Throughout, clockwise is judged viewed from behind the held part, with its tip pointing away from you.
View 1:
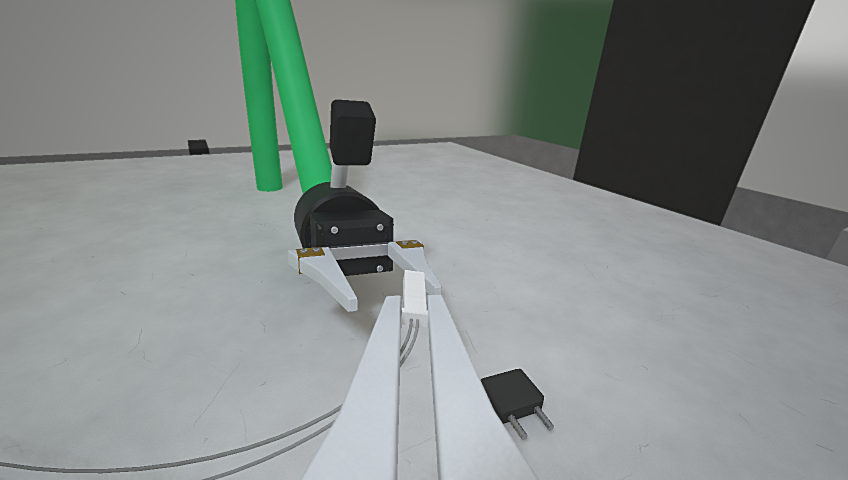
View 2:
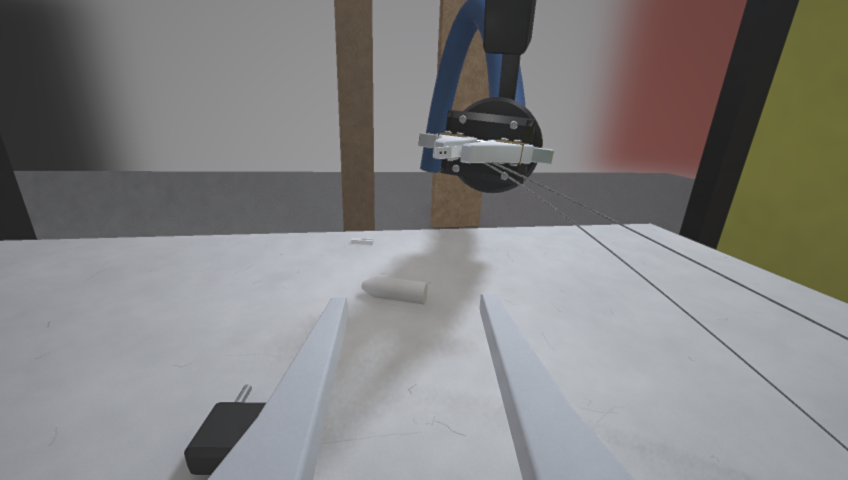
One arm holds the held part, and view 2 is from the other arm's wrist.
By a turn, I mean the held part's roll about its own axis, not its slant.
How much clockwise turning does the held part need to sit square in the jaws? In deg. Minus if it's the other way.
-10
